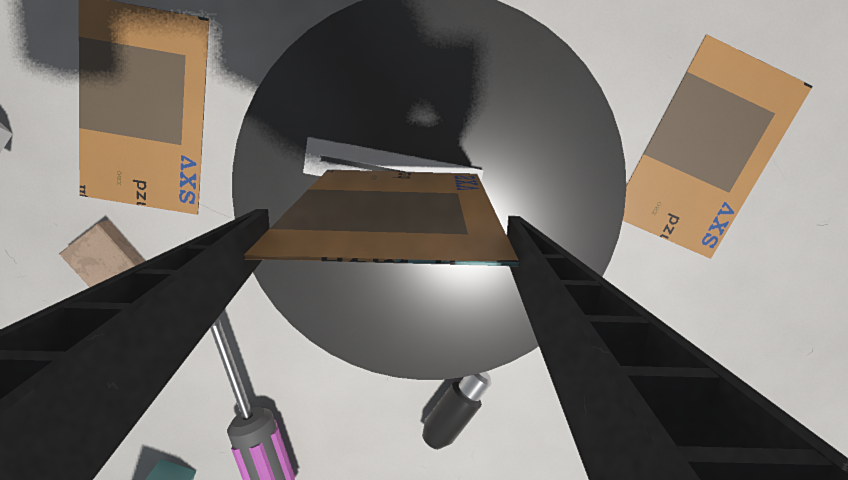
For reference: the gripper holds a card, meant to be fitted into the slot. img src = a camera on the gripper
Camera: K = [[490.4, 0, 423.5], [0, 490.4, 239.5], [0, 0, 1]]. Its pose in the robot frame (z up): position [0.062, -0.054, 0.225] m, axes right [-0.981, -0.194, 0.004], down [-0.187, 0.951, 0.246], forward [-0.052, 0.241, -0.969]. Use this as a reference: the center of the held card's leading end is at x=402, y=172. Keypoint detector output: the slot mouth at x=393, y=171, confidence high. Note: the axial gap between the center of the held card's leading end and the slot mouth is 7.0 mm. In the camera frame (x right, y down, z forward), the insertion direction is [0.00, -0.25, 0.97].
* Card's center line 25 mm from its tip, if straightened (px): x=399, y=181
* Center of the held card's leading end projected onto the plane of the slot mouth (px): x=403, y=170
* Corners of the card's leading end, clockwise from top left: x=331, y=169, x=473, y=173, x=473, y=175, x=331, y=171
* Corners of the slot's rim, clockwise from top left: x=322, y=155, x=464, y=182, x=463, y=187, x=321, y=160

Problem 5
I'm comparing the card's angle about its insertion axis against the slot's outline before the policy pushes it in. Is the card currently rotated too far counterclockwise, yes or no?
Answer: Yes.

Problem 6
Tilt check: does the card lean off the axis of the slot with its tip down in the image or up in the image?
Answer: Up

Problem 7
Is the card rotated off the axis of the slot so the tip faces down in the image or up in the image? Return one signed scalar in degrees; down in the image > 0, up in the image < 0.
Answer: -5
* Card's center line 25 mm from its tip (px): x=398, y=188

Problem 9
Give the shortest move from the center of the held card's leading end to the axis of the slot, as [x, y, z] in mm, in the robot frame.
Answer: [3.5, 1.2, 0.0]
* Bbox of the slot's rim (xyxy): [321, 155, 464, 187]

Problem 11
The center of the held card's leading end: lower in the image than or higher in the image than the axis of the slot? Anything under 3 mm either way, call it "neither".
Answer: neither

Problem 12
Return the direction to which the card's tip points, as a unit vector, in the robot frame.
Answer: [0.01, -0.09, -1.00]

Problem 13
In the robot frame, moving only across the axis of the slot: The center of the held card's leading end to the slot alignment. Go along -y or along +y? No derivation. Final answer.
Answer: +y
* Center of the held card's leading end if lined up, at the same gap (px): x=392, y=173
